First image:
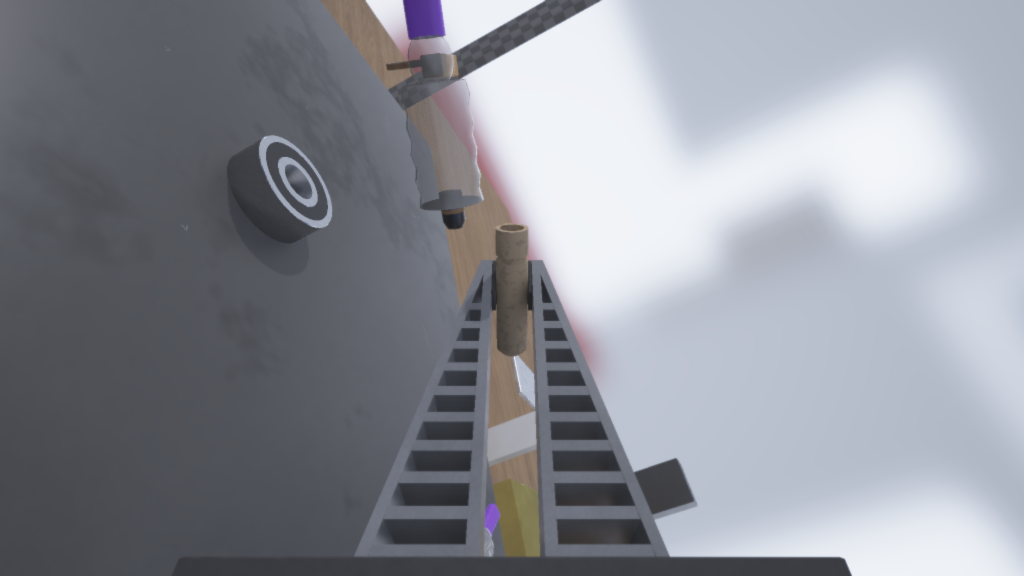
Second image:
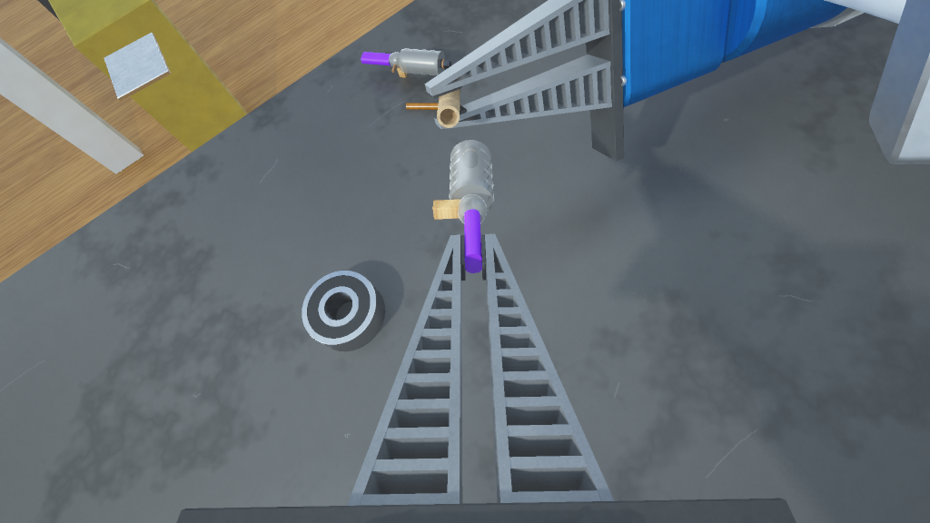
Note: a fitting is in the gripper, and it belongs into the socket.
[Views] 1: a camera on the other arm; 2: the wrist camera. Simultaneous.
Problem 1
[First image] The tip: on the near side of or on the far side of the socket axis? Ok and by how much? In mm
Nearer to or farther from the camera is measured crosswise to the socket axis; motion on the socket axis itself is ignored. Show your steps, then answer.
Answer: The first image: tip at [455, 227], socket at [511, 227]
The second image: tip at [470, 149], socket at [448, 116]
Let g be the gap along the axis, d the offset away from the first image's camera, and s the offset to the right in the first image
s ≈ -16.1 mm
In the first image it looks 0.0 mm out along the axis: 0.96 g + 0.27 d + 0.02 s = 0.0
In the second image it looks 10.8 mm across the axis (right is positive): -0.93 d - 0.37 s = 10.8
Solving: g = 1.8 mm, d = -5.2 mm
Final answer: 5.2 mm to the near side

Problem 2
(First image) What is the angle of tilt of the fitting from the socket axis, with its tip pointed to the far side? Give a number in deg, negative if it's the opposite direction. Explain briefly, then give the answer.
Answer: If it were straight, the fitting would be seen about 74° from end-on
It's seen about 76° from end-on
Its tail end leans 76 - 74 = 2° to the far side, so its tip points to the near side
Final answer: -2

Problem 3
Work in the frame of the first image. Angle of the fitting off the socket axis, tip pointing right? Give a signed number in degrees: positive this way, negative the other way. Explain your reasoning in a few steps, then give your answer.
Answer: Tip at [455, 227]
50 mm back along its center line: [425, 28]
If it were straight, that would be at [446, 26]
The difference has a component of 21.1 px left
At about 4.16 px/mm, that's 21.1 / 4.16 = 5.1 mm
Its tail end leans asin(5.1 / 50) = 6° that way, so its tip points right
Final answer: 6
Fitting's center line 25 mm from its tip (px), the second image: [471, 182]
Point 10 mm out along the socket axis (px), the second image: [447, 126]
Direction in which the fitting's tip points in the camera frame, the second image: [-0.01, -0.71, 0.71]
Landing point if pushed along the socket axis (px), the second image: [470, 147]
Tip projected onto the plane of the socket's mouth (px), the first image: [455, 233]

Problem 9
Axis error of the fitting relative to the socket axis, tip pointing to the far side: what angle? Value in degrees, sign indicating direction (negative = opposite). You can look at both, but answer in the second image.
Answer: -6

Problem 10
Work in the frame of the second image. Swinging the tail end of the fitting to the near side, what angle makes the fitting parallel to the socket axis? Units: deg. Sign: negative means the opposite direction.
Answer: 6
